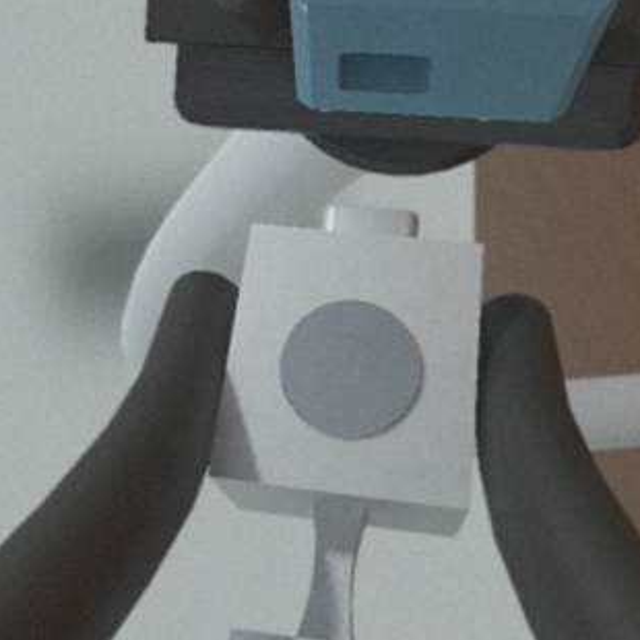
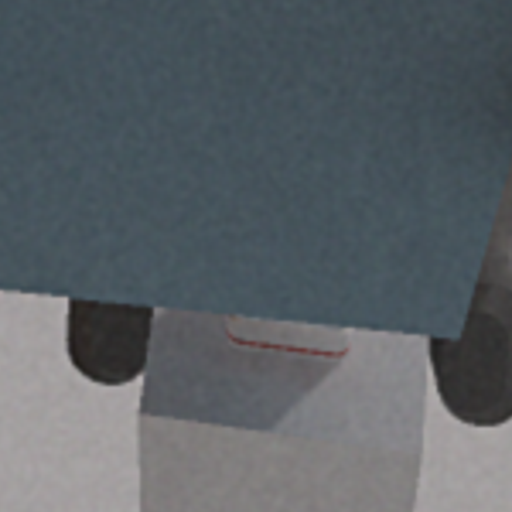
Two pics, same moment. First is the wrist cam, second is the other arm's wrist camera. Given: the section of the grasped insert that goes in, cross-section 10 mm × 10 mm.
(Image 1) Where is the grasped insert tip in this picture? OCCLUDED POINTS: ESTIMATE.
x=372, y=223
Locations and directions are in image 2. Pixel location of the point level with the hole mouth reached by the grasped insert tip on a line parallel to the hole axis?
x=311, y=148
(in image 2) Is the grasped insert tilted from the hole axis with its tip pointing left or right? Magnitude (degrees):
left, 2°
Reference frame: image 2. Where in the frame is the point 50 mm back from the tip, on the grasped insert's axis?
x=279, y=487
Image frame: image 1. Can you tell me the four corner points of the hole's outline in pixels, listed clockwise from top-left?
x=338, y=52, x=435, y=57, x=428, y=96, x=338, y=91
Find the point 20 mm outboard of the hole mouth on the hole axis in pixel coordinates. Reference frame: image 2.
x=288, y=299
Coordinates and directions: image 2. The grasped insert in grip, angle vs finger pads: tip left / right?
left
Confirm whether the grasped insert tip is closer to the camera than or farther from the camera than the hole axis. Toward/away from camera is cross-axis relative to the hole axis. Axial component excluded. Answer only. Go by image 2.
farther
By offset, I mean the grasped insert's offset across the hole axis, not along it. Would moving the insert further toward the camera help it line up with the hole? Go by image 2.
Yes
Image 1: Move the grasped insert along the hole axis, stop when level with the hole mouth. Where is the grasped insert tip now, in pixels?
x=383, y=67
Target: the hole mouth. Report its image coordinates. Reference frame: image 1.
x=384, y=74
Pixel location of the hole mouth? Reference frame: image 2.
x=307, y=170
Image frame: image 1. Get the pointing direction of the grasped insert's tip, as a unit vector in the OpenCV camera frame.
[0.14, -0.94, 0.31]
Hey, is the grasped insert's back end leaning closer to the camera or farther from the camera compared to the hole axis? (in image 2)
farther
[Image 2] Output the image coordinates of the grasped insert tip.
x=294, y=270
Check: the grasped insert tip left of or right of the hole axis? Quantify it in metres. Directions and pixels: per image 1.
left, 0.0003 m
